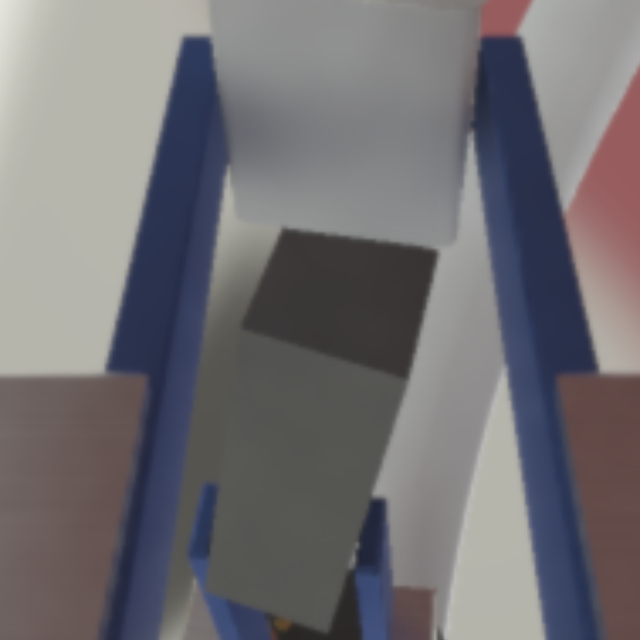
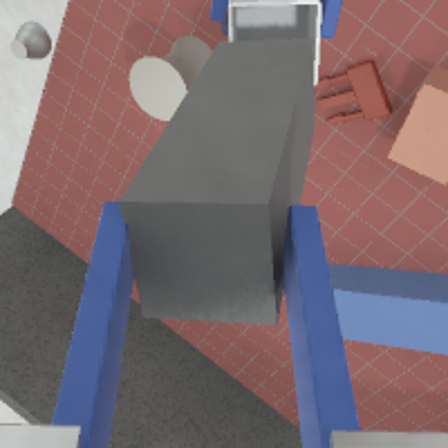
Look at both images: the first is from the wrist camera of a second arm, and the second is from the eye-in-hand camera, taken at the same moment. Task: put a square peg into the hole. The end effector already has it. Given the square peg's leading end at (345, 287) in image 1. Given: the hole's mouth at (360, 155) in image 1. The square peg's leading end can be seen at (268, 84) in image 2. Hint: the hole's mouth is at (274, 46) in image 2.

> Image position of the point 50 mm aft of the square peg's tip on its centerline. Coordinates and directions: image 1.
(309, 442)

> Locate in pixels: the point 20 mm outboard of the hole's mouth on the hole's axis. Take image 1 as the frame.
(360, 239)

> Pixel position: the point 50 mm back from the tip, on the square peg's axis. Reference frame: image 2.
(240, 157)

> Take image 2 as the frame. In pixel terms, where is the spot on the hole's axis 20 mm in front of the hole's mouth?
(275, 69)

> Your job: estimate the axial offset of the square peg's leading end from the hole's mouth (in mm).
32.7 mm

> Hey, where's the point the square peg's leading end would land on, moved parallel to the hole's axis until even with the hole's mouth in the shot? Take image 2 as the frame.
(266, 45)

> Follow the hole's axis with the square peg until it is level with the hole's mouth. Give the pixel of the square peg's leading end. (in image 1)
(342, 156)

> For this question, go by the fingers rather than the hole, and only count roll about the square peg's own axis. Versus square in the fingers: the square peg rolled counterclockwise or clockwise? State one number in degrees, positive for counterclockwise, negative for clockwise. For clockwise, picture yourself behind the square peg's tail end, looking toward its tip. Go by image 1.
7

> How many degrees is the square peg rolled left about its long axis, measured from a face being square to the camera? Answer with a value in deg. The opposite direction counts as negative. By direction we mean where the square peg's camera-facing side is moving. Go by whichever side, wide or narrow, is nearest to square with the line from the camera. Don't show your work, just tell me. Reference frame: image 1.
4

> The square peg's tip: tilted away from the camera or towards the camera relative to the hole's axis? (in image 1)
away

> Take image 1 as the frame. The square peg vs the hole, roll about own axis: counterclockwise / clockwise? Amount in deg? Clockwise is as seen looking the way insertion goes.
counterclockwise, 4°

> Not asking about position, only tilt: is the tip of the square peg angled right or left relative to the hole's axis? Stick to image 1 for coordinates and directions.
right

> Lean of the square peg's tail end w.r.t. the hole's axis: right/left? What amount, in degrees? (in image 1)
left, 9°

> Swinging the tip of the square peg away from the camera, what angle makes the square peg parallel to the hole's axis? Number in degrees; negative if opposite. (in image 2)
-4

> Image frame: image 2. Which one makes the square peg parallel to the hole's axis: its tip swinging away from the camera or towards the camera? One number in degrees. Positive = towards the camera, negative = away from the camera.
4

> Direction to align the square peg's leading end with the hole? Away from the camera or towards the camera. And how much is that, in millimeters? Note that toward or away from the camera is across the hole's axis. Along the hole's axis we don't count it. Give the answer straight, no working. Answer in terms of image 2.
away, 0.8 mm
